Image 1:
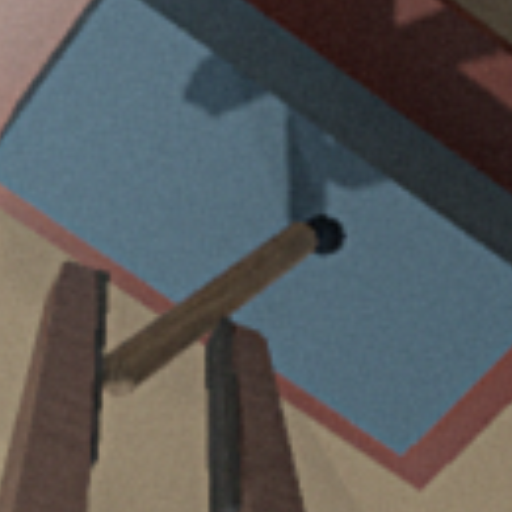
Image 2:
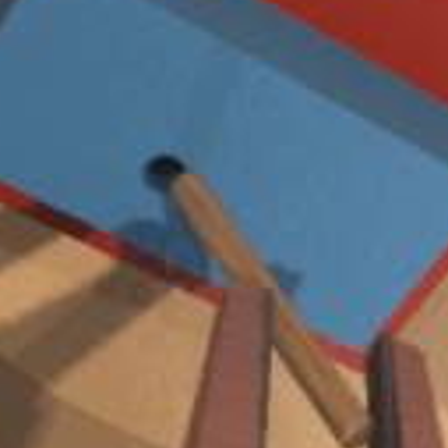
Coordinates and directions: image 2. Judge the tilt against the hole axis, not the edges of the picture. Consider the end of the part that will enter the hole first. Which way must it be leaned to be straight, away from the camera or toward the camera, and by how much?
Away from the camera, 9.0°

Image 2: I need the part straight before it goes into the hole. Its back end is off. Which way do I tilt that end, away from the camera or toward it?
Toward the camera.

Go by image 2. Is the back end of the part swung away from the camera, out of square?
Yes

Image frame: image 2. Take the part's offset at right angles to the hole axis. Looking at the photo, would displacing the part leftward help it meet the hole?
Yes

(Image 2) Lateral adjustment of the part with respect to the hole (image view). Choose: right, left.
Left

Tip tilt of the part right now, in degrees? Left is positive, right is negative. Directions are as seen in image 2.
+19.9°

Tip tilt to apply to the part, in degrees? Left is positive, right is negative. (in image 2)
-19.9°

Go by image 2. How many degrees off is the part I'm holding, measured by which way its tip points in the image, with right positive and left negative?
-19.9°
